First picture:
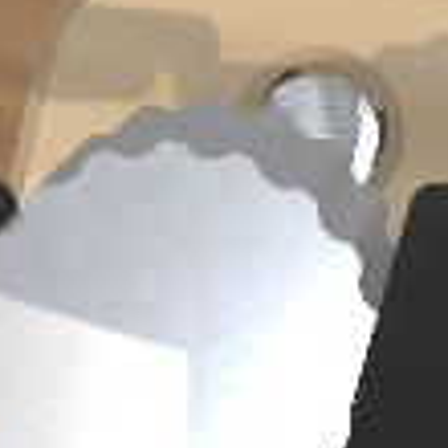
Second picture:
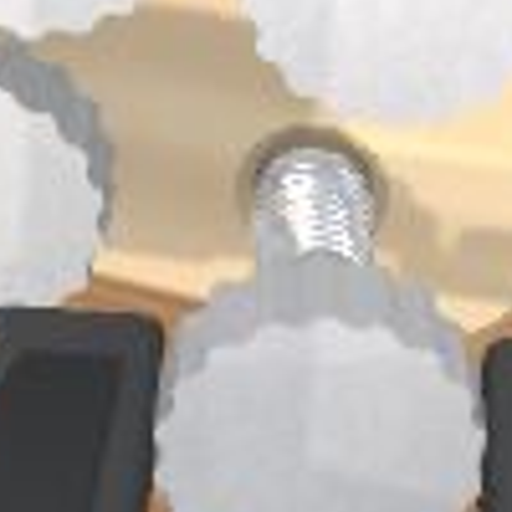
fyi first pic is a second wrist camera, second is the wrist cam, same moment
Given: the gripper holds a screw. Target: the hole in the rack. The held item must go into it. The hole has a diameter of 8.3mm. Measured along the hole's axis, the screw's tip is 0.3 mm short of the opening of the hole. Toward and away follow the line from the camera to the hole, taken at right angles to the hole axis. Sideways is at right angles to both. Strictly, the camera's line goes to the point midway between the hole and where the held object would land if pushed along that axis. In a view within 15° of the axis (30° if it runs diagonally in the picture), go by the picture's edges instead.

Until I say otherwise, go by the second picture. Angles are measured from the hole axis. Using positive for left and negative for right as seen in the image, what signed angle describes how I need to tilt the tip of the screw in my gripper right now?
-3.1°

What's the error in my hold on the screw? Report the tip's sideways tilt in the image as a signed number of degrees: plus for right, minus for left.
-3.1°
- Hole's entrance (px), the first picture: (318, 133)
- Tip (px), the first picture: (317, 135)
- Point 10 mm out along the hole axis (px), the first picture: (288, 193)
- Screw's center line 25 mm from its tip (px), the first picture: (199, 315)
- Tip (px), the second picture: (312, 195)
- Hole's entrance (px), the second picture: (312, 193)
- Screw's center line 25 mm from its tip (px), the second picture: (318, 413)
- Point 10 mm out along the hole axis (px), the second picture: (306, 271)
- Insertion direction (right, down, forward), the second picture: [0.06, -0.39, 0.92]
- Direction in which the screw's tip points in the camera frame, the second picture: [0.01, -0.39, 0.92]
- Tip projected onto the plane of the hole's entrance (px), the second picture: (312, 193)
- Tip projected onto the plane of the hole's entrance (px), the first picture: (318, 133)
